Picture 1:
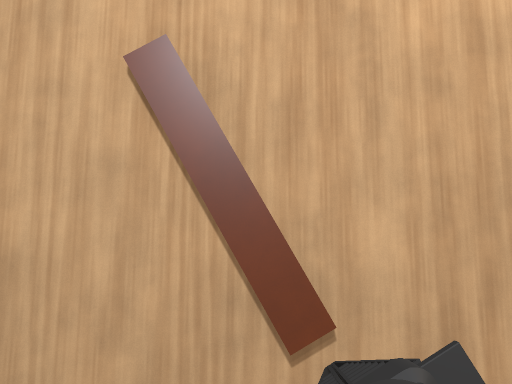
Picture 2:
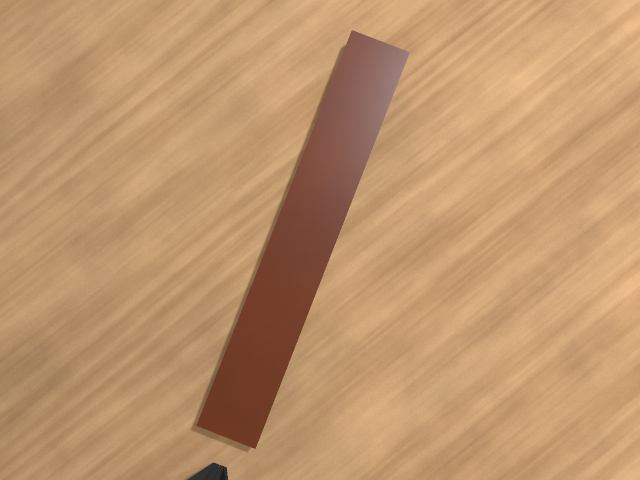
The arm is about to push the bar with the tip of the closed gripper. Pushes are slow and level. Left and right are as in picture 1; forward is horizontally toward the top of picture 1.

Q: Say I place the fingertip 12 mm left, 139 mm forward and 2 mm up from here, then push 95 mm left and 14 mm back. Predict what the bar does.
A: It slides along with almost no turn.
